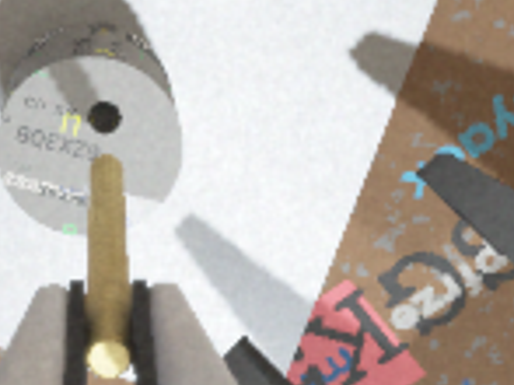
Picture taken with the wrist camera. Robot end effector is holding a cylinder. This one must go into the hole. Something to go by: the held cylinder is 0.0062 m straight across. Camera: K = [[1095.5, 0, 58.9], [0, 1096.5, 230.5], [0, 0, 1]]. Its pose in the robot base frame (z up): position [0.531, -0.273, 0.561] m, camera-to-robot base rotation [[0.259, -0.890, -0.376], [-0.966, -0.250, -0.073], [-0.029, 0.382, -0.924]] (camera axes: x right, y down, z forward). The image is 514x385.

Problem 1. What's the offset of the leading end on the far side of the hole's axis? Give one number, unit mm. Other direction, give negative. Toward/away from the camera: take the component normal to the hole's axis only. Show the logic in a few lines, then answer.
Leading end at [106, 169], hole at [104, 117]
Gap along the axis ≈ 18.8 mm
Pushed straight in, it lands at [105, 137]
Its miss has a component of 20.2 px farther from the camera
Scale that way ≈ 4.84 px/mm
Offset = 20.2 / 4.84 = 4.2 mm
Answer: 4.2
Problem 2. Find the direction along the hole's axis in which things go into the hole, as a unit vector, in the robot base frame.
[0.00, 0.00, -1.00]
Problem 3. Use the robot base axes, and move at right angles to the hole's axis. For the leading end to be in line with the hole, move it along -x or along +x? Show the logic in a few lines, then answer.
Move right ≈ 0.0 mm, along [0.30, -0.95, 0.00]
Move farther from the camera ≈ -4.2 mm, along [-0.95, -0.30, 0.00]
x: 0.0 × 0.3 + -4.2 × -0.95 = 4.0 mm
Answer: +x
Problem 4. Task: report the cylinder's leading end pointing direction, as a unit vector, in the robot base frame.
[0.00, 0.00, -1.00]
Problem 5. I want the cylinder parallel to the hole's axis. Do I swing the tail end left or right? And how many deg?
0 deg
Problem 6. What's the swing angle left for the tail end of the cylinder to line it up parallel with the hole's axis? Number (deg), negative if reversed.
0
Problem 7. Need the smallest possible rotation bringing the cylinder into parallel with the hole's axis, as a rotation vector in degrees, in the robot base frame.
[0, 0, 0]
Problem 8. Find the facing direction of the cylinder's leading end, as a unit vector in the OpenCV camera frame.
[0.03, -0.38, 0.92]
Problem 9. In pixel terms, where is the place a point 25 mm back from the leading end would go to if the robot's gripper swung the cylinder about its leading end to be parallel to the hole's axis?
[107, 220]
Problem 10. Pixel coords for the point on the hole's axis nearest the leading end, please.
[105, 147]
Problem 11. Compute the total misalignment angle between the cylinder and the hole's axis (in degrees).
0
